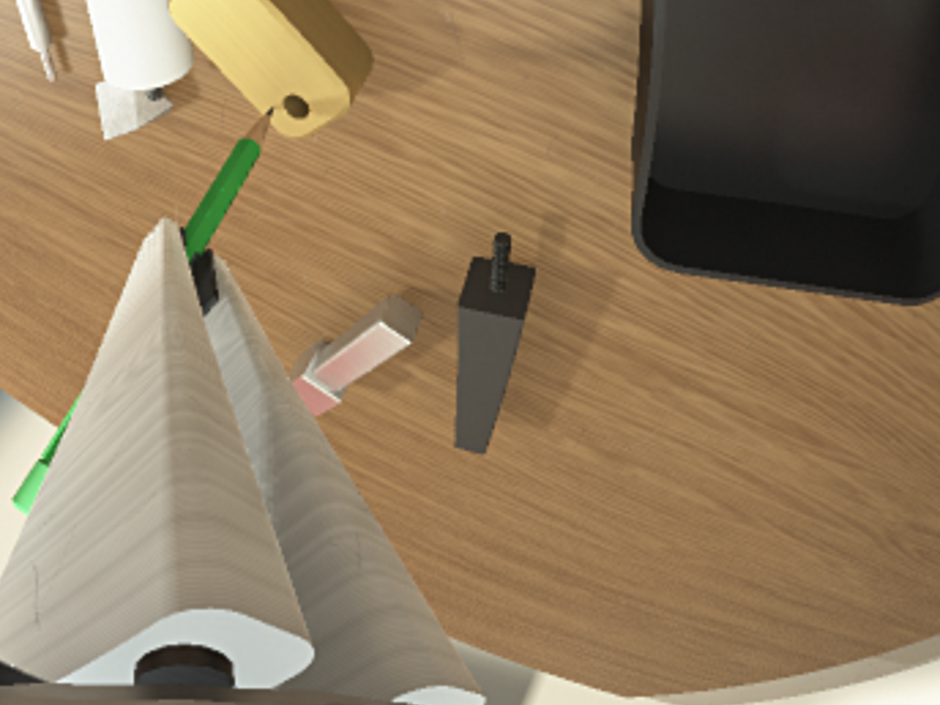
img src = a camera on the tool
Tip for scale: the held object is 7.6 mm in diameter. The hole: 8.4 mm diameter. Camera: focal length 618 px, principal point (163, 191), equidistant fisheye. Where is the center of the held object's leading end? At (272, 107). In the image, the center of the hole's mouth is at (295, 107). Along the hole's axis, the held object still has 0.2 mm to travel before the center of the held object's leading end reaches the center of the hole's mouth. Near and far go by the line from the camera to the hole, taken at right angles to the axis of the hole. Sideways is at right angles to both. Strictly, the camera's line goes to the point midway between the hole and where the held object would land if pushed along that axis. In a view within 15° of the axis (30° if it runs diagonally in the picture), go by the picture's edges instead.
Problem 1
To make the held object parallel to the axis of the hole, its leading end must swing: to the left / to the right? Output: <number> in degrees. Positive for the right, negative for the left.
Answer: 6

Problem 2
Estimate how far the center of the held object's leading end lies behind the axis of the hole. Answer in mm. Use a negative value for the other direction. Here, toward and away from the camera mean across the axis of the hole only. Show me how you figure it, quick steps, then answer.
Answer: Leading end at (272, 107), hole at (295, 107)
Gap along the axis ≈ 0.2 mm
Pushed straight in, it lands at (273, 107)
Its miss has a component of 13.6 px away from the viewer
Scale that way ≈ 2.5 px/mm
Offset = 13.6 / 2.5 = 5.4 mm
=> 5.4

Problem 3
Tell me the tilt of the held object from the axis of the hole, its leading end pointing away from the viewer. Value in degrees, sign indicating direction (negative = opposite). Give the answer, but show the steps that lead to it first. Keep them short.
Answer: If it were straight, the held object would be seen about 44° from end-on
It's seen about 51° from end-on
Its back end leans 51 - 44 = 7° away from the viewer, so its leading end points toward the viewer
=> -7

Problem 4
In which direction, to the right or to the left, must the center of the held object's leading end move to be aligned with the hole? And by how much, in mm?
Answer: Right, 5.2 mm
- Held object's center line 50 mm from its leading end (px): (193, 240)
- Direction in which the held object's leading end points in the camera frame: [0.49, -0.74, 0.46]
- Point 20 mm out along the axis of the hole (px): (265, 148)
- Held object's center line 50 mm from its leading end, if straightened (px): (184, 220)
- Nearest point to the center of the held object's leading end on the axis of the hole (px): (295, 107)
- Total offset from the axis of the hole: 7.5 mm
